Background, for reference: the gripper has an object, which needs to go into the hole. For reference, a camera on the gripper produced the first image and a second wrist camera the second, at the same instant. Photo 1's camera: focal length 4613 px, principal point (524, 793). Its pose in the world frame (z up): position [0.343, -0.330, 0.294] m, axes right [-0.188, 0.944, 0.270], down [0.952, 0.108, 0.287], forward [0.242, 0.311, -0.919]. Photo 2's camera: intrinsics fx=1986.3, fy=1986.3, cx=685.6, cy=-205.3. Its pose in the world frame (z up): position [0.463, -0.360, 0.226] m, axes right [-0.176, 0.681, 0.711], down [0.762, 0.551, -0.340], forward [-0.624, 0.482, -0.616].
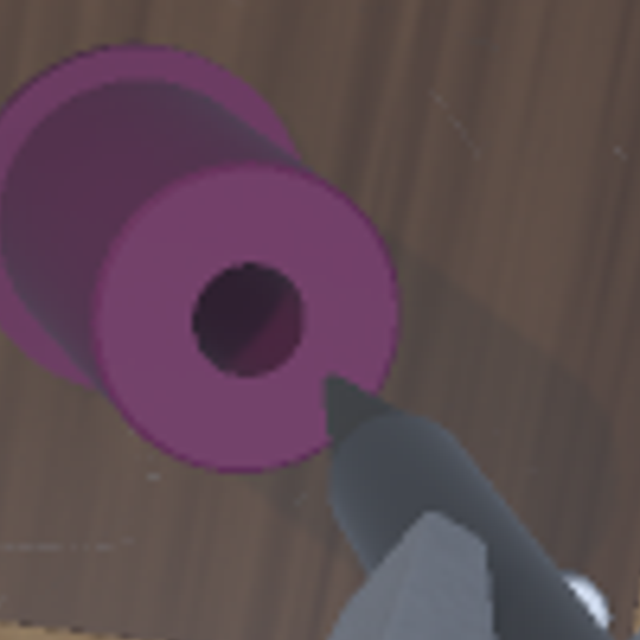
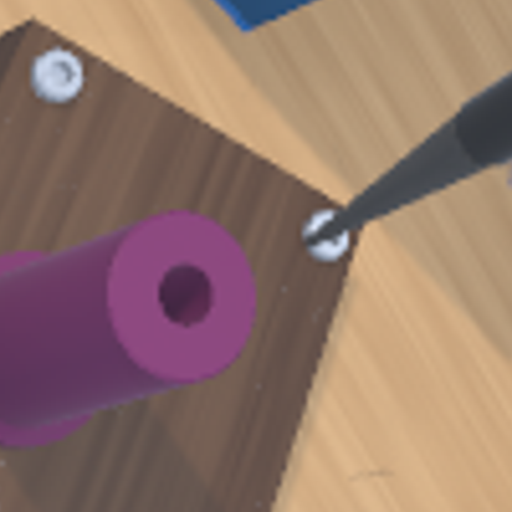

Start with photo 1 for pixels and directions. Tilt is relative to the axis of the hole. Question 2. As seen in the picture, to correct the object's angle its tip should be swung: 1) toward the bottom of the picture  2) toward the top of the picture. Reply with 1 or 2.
2

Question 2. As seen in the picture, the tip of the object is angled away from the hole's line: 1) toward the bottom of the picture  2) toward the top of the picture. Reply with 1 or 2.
1

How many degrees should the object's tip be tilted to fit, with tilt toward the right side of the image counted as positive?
-8°

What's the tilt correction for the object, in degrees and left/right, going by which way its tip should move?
8° left

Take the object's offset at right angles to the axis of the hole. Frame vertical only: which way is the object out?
Toward the top
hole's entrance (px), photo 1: (249, 320)
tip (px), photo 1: (332, 384)
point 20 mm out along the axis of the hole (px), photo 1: (331, 394)
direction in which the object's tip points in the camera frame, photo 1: [-0.13, -0.23, 0.96]
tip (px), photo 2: (308, 243)
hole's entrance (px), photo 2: (186, 294)
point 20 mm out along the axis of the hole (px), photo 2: (300, 256)
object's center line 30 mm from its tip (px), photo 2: (474, 139)
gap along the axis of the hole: 21.7 mm
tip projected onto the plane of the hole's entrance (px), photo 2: (184, 285)
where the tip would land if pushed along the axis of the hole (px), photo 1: (242, 304)
